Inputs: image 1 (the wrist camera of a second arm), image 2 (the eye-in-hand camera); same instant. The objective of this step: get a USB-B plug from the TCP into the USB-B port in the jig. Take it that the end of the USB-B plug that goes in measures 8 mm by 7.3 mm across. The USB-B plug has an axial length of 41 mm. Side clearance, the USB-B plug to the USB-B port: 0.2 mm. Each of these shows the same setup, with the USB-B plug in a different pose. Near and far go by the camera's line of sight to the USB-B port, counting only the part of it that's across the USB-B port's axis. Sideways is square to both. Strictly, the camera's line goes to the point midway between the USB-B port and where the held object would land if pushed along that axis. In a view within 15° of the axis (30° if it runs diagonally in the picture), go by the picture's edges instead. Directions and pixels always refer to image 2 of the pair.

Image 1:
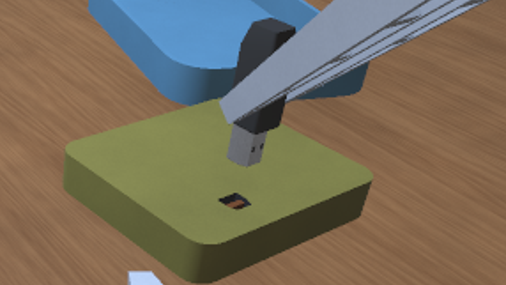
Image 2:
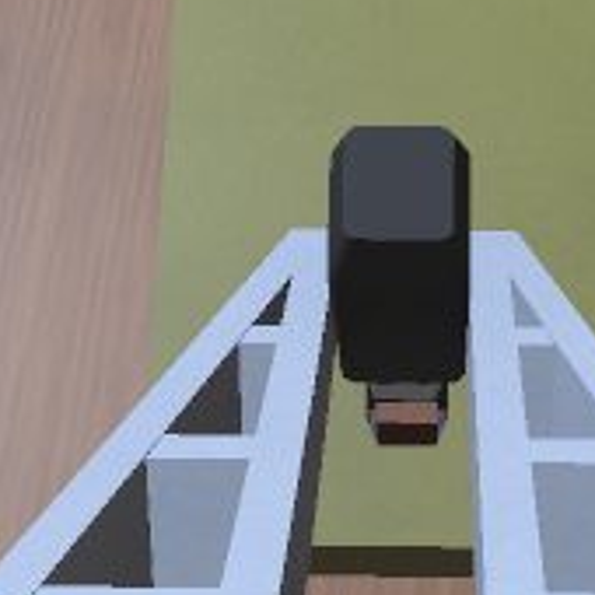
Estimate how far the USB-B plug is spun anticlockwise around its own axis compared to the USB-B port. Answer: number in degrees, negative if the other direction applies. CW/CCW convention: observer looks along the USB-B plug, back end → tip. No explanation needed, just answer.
0.0

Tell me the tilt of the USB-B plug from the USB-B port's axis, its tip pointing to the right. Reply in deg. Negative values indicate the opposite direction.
0.0

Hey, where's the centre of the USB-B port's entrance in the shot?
[406, 410]

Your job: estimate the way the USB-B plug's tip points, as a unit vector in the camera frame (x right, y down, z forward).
[0.03, 0.37, 0.93]

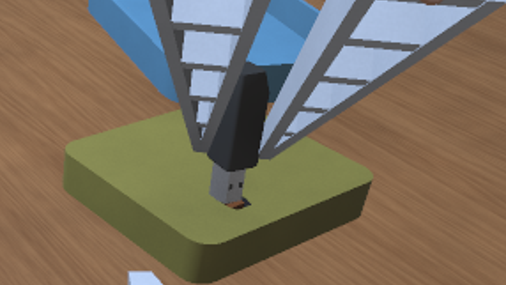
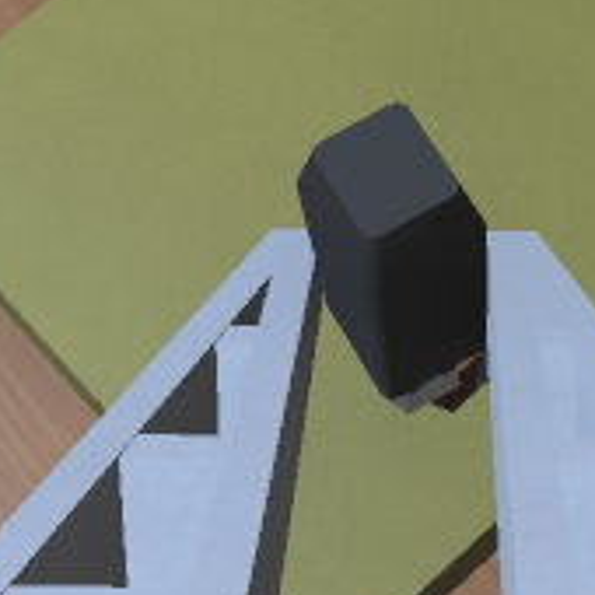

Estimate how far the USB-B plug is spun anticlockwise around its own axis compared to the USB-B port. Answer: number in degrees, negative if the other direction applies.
-12.7

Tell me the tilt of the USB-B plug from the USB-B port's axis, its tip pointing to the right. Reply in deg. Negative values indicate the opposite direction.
2.6

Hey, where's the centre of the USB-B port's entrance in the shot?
[447, 364]

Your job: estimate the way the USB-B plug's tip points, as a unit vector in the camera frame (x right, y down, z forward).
[0.08, 0.41, 0.91]

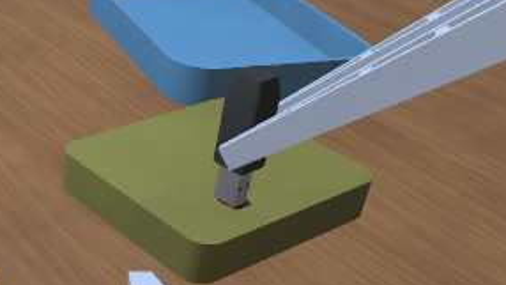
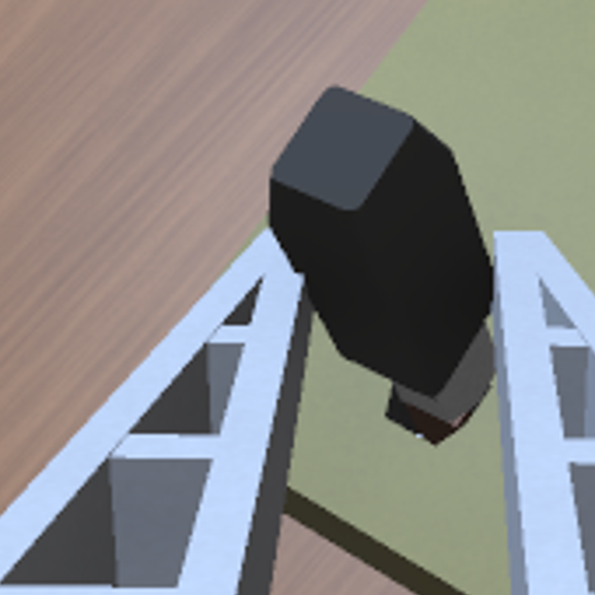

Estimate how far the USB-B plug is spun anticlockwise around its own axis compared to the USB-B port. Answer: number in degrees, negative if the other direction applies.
3.5

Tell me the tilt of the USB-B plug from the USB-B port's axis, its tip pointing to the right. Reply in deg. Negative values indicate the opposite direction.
0.0

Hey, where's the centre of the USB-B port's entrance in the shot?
[432, 398]

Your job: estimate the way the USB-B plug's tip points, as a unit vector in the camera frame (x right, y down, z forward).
[0.23, 0.47, 0.85]

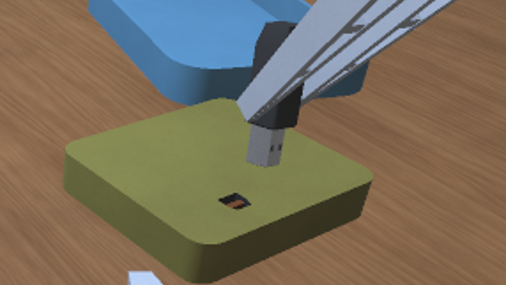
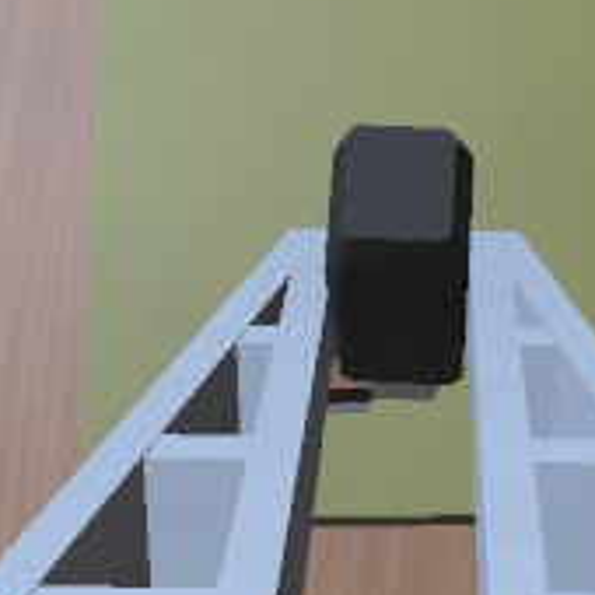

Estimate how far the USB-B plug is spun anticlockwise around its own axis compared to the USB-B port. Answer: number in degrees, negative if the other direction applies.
-2.5

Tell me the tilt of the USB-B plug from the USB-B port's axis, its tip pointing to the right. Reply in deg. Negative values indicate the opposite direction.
-6.5

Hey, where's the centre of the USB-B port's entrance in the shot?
[337, 376]

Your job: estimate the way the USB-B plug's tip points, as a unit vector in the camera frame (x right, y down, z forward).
[0.03, 0.37, 0.93]

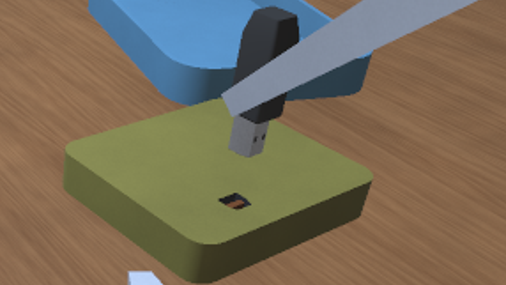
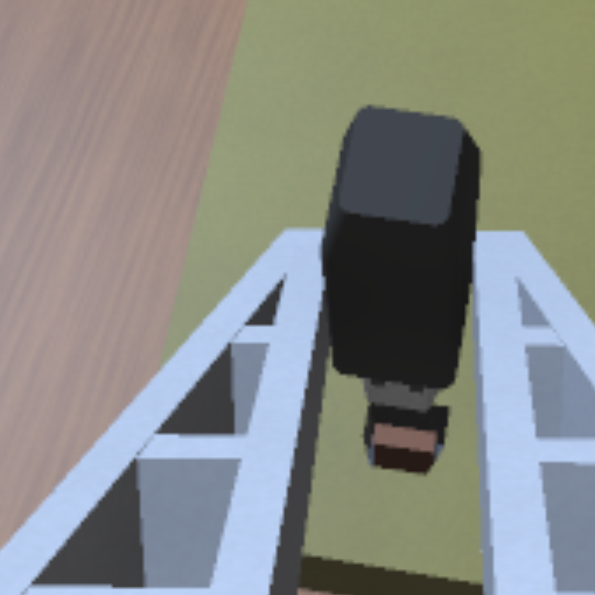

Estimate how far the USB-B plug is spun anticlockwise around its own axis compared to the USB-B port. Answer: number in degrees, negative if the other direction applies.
0.0

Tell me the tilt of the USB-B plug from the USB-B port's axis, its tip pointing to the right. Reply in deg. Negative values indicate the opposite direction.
-0.1

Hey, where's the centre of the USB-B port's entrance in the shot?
[404, 435]

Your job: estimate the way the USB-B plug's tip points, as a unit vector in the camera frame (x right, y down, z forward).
[0.02, 0.42, 0.91]
